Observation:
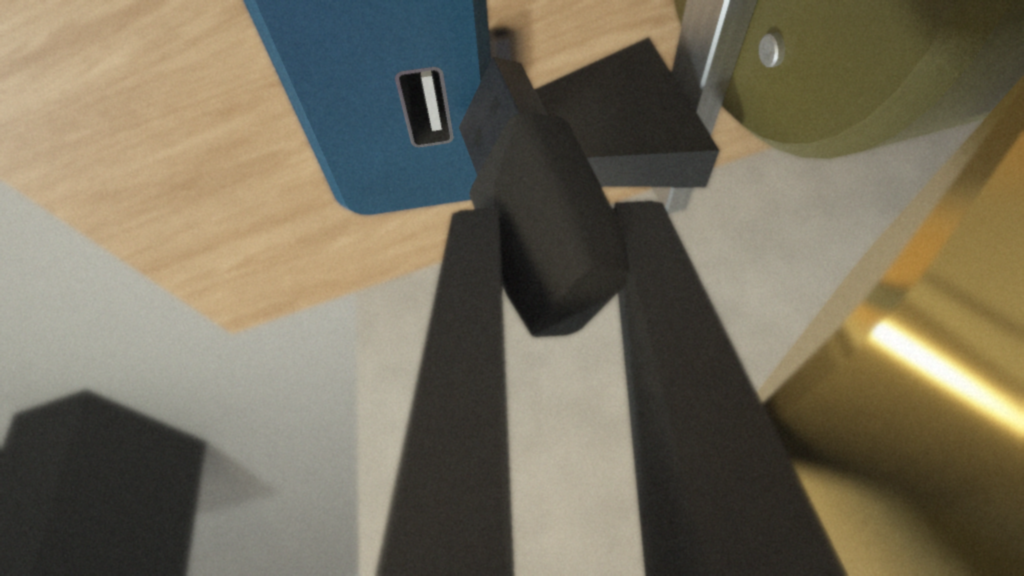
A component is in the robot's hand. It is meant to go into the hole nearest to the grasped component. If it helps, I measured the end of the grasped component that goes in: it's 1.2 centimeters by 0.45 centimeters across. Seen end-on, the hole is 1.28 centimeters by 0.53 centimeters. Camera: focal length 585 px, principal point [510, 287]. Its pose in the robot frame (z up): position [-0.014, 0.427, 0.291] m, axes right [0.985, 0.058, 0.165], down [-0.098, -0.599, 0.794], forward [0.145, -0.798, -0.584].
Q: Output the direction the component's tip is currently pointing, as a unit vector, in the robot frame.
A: [-0.15, 0.09, -0.98]
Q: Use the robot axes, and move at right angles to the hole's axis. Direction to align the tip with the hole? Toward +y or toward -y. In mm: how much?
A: 3 mm -y
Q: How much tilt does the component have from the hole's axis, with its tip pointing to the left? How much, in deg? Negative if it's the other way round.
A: 8
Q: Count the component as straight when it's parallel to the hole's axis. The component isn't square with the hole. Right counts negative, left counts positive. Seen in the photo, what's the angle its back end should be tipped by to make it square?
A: 8°
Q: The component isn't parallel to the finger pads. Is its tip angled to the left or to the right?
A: left
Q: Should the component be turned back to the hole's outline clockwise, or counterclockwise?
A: counterclockwise
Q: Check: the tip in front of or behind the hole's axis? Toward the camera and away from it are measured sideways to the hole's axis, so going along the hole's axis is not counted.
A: in front
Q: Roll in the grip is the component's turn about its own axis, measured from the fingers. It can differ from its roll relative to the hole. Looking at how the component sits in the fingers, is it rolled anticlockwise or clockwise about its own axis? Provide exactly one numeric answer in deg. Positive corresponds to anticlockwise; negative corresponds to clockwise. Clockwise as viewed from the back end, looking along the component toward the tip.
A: -29
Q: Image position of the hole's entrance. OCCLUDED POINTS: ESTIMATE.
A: [426, 109]
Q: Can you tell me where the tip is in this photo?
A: [488, 95]
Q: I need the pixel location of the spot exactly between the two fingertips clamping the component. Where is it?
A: [555, 214]
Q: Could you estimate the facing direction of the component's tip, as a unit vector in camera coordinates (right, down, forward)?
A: [-0.31, -0.82, 0.48]
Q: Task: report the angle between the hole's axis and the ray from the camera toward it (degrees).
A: 42
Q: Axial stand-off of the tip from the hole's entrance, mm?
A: 1 mm
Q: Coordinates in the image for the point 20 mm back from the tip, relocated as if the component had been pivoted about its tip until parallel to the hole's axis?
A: [513, 212]
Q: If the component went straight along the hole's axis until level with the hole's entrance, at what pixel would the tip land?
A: [487, 90]
